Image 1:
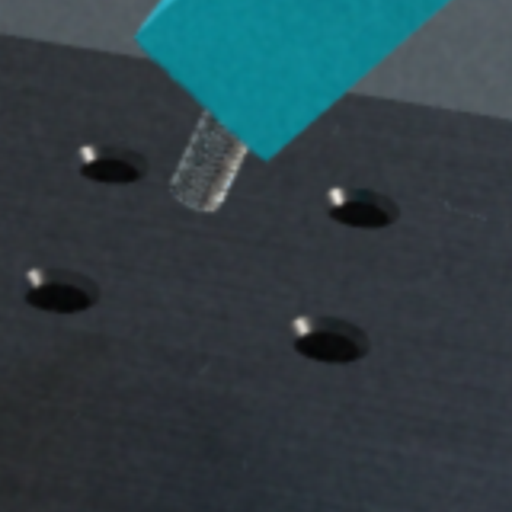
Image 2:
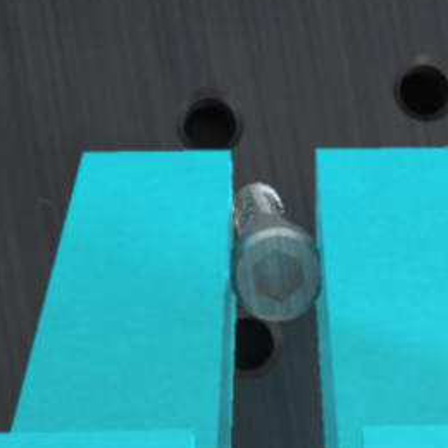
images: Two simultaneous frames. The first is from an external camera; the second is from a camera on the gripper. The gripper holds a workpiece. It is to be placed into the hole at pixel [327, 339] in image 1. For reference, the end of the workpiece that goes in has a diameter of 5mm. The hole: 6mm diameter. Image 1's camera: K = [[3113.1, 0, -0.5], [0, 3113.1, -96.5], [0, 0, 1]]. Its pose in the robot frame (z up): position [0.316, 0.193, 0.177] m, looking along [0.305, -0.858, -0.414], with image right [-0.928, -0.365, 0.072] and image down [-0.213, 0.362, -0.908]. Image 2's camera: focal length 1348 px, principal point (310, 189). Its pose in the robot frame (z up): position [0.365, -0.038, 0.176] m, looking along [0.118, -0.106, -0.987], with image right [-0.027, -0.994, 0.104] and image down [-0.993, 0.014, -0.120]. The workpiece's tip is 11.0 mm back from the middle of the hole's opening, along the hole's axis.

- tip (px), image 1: (194, 195)
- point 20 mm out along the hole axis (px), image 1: (354, 147)
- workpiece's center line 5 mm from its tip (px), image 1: (214, 153)
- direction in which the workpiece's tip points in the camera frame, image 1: [-0.33, 0.81, 0.49]
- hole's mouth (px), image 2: (248, 343)
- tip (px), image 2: (256, 206)
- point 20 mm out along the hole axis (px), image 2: (260, 342)
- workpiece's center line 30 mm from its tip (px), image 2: (276, 271)
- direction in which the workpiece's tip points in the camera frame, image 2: [-0.10, -0.17, 0.98]
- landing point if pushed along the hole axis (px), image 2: (249, 216)
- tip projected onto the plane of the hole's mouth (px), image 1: (183, 298)
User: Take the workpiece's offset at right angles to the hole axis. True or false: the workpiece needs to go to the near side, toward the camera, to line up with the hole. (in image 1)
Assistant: True
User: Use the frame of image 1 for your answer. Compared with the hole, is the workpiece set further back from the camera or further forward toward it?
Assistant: Further back
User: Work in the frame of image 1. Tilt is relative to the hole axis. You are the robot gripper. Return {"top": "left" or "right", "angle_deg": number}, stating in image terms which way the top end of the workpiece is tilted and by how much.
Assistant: {"top": "right", "angle_deg": 16}
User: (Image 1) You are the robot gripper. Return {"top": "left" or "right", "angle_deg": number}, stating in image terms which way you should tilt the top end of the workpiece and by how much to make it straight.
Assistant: {"top": "left", "angle_deg": 16}
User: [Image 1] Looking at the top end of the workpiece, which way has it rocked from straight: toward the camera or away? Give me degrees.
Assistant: Toward the camera, 5°
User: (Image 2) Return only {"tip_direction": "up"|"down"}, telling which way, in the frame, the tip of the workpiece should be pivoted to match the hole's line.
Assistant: {"tip_direction": "down"}
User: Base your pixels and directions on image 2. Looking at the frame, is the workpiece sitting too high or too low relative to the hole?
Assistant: Too high
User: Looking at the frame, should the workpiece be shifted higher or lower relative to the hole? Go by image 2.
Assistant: Lower
